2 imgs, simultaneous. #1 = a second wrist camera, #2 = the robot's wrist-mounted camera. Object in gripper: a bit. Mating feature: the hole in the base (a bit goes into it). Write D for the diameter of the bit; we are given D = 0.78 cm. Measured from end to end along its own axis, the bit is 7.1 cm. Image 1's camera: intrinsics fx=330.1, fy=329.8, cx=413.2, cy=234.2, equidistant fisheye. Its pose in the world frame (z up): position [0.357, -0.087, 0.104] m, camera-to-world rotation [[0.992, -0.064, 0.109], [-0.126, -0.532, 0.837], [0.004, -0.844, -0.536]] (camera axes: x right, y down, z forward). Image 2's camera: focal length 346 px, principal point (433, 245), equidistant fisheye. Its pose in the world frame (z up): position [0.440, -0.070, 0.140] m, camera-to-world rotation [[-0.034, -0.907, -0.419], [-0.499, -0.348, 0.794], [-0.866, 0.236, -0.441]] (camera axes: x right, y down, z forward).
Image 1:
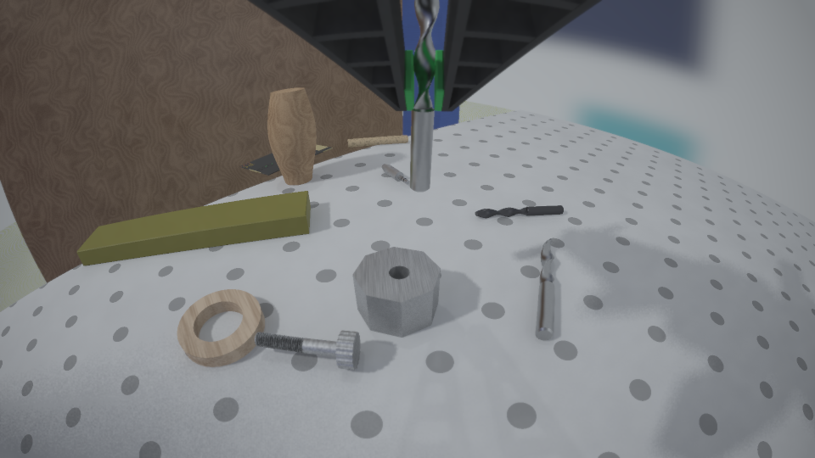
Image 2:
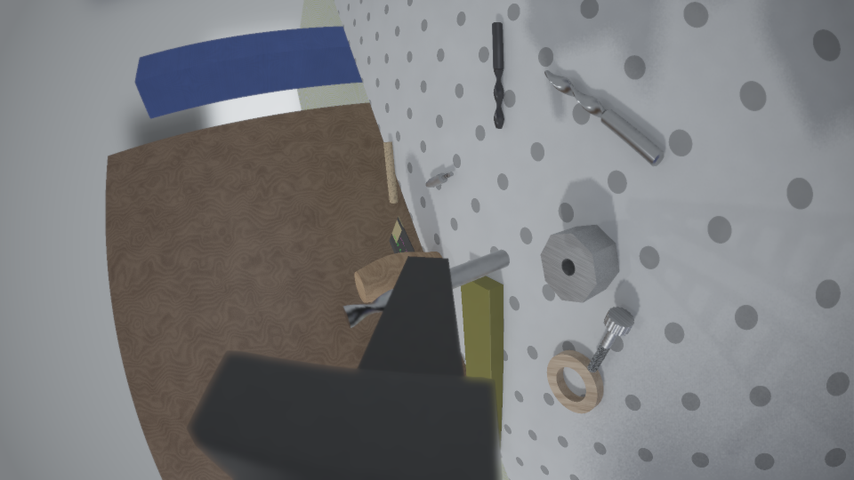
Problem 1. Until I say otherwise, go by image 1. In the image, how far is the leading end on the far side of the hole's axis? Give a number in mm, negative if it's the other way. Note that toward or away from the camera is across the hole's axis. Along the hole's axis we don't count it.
12
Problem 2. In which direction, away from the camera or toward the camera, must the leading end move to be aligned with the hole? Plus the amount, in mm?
Toward, 12 mm
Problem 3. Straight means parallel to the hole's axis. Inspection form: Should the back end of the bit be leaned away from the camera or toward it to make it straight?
The back end should be leaned 5° away from the camera.
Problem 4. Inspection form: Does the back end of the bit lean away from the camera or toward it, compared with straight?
The back end leans 5° toward the camera.
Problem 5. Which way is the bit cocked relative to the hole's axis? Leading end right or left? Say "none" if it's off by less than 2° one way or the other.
none
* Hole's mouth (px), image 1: (399, 272)
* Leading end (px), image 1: (419, 188)
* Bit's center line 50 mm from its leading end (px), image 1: (425, 55)
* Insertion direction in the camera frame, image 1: [0.00, 0.84, 0.54]
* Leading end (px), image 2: (504, 257)
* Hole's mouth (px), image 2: (568, 267)
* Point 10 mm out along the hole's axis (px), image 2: (554, 273)
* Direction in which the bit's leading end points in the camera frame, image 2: [0.82, -0.26, 0.51]
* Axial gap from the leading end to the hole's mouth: 31 mm
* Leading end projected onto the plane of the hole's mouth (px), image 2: (553, 240)
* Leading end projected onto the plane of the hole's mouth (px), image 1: (418, 254)
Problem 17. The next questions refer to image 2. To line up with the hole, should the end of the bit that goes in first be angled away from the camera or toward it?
toward
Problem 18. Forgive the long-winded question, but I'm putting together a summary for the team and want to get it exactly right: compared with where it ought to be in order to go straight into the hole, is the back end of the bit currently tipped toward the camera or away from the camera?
Toward
